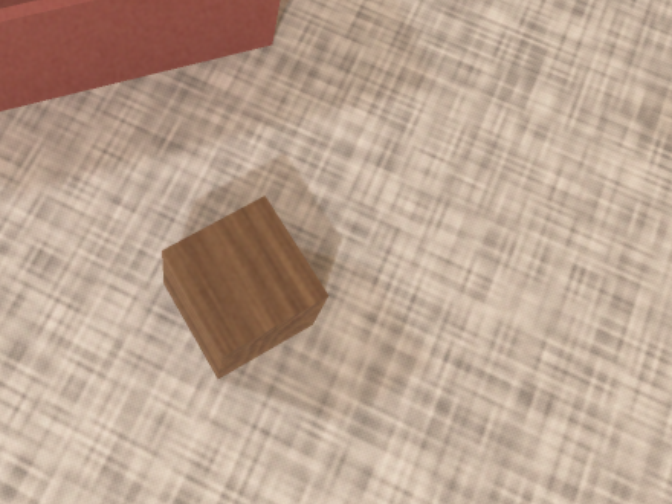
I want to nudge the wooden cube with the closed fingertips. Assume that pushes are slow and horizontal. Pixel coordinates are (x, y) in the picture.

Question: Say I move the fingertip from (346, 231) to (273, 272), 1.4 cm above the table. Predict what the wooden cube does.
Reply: It slides along with almost no turn.
